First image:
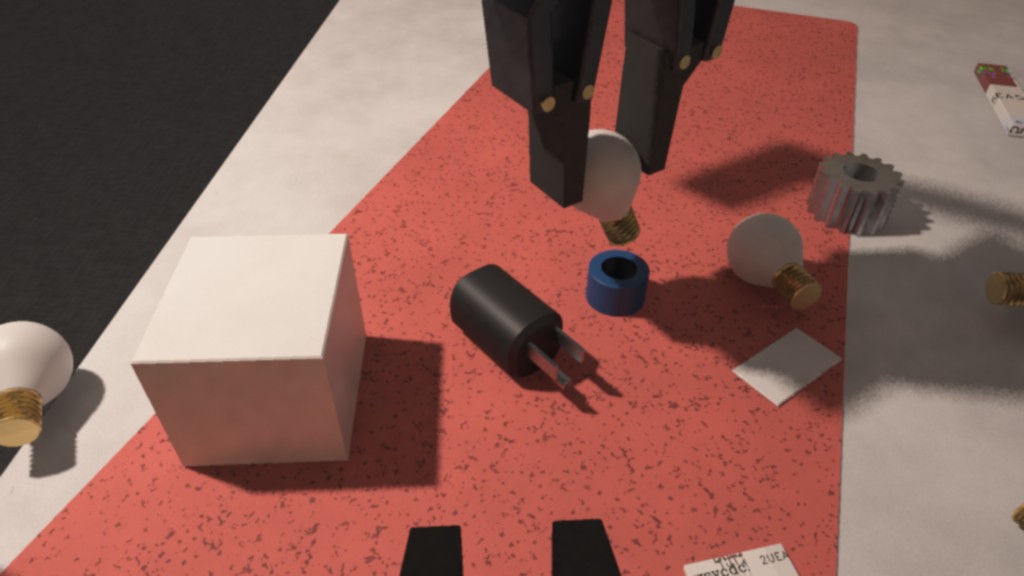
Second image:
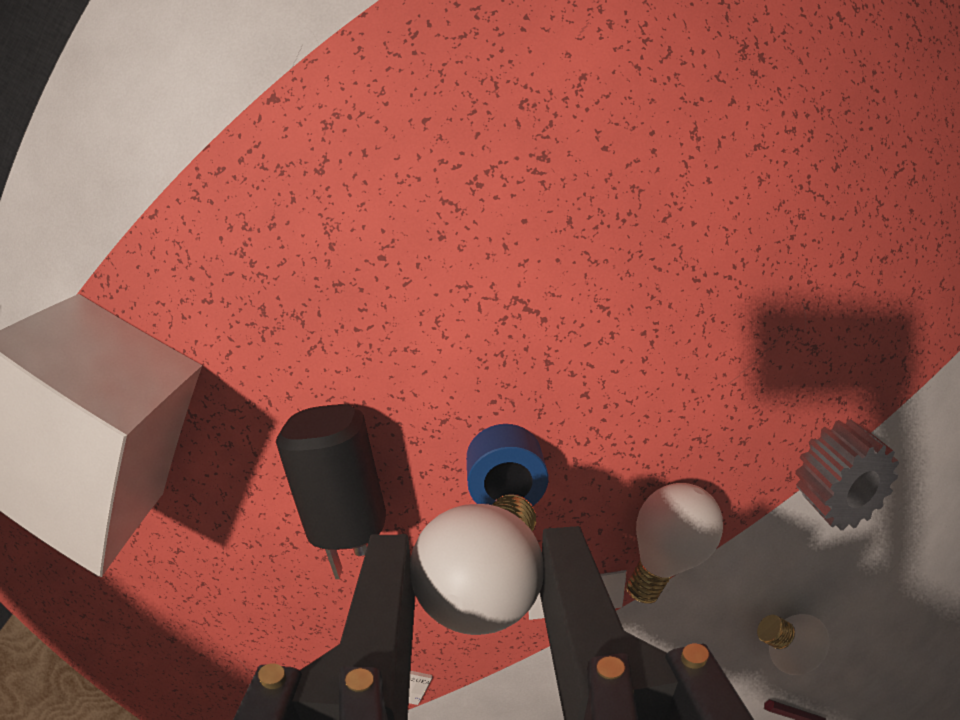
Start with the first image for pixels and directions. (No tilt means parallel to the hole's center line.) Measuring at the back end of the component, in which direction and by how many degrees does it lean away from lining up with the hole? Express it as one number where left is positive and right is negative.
+23.1°

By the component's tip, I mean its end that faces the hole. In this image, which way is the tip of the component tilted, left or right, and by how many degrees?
Right, 23.1 degrees

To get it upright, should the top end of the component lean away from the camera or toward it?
away

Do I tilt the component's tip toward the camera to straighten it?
Yes.

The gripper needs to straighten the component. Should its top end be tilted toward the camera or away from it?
away
